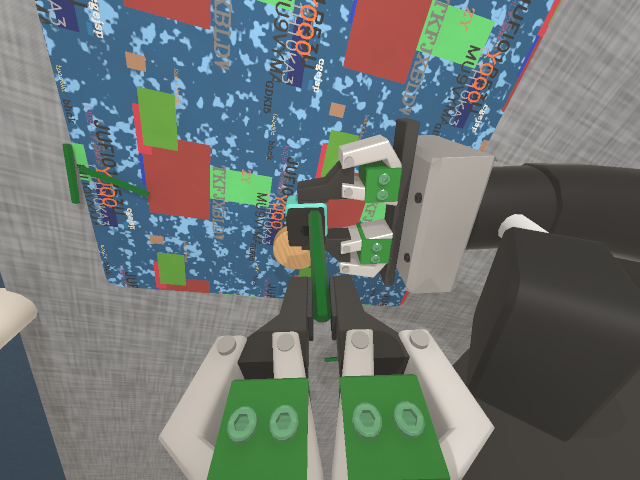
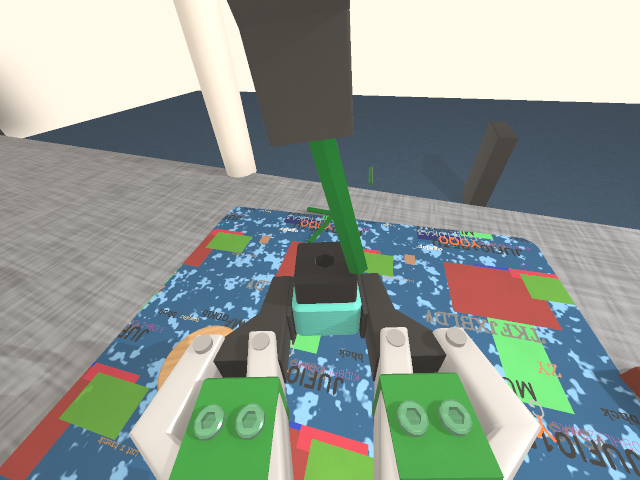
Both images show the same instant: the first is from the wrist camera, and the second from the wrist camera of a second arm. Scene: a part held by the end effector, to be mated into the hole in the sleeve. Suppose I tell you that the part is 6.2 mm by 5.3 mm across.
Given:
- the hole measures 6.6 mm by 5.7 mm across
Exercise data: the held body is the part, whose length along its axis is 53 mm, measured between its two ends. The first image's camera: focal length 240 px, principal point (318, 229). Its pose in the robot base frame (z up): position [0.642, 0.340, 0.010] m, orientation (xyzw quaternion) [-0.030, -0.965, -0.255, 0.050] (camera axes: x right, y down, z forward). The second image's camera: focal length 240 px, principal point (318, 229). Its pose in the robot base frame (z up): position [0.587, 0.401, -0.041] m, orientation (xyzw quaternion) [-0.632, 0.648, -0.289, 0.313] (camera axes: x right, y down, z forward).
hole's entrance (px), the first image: (306, 231)
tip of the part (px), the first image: (314, 214)
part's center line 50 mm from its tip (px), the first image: (322, 311)
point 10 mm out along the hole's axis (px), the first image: (305, 241)
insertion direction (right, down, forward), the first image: [-0.01, -0.50, 0.87]
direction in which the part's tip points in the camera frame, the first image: [-0.06, -0.69, 0.72]
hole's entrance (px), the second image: (324, 260)
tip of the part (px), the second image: (358, 267)
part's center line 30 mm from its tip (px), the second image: (332, 175)
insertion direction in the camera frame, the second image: [0.04, 0.83, 0.56]
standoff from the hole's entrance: 0.0008 m
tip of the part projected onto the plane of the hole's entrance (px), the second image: (358, 269)
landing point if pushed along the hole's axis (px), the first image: (314, 213)
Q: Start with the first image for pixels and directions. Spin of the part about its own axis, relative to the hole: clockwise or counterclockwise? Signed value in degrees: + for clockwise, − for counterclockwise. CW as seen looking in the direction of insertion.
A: 0
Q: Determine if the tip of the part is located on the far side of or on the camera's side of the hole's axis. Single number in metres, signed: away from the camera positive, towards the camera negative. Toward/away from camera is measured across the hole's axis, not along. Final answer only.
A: -0.0099
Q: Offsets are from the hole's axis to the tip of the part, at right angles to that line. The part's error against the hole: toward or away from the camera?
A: Toward
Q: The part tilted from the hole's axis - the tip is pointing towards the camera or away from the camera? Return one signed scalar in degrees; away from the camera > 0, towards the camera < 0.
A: -14
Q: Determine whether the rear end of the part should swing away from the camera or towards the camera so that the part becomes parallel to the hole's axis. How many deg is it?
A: towards, 14 degrees
